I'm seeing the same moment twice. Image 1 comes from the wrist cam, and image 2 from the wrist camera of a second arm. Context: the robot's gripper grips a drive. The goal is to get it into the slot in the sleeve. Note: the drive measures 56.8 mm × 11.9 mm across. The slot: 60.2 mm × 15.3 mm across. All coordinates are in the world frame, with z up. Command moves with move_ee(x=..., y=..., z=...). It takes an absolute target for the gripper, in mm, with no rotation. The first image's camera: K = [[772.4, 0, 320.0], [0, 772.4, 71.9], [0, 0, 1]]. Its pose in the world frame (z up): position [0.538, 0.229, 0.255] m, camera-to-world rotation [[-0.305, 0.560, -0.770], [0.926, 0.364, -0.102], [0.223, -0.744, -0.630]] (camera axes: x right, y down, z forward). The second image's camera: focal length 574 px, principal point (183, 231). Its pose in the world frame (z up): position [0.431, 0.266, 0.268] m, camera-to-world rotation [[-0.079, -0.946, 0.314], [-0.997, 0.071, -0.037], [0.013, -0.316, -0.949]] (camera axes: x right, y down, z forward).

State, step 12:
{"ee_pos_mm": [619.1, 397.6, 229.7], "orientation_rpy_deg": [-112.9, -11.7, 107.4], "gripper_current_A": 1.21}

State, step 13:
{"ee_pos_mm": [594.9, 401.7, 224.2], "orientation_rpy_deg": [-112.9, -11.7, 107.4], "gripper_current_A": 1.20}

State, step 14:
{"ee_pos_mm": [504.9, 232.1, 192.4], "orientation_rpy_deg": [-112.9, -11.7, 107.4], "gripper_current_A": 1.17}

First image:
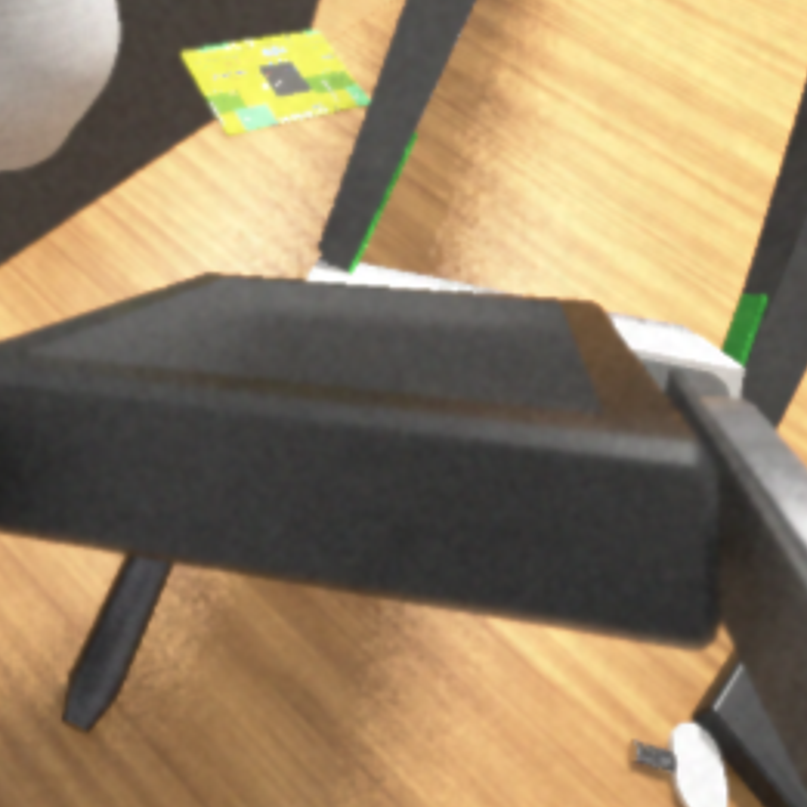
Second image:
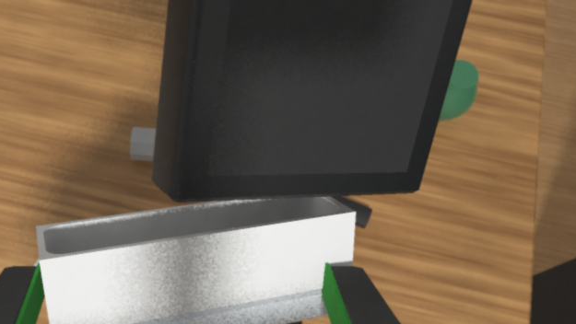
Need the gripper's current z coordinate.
192.4 mm
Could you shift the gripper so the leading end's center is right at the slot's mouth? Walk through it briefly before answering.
Now at [504.9, 232.1, 192.4]
Move by [-2.9, 19.5, -5.7]
x: 504.9 - 2.9 = 502.0
y: 232.1 + 19.5 = 251.6
z: 192.4 - 5.7 = 186.7
Answer: move_ee(x=502.0, y=251.6, z=186.7)
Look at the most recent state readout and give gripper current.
1.17 A
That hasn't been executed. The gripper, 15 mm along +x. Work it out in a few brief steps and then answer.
Now at [504.9, 232.1, 192.4]
Move by [15.0, 0.0, 0.0]
x: 504.9 + 15.0 = 519.9
y: 232.1 + 0.0 = 232.1
z: 192.4 + 0.0 = 192.4
Answer: move_ee(x=519.9, y=232.1, z=192.4)
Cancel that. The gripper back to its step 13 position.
move_ee(x=594.9, y=401.7, z=224.2)
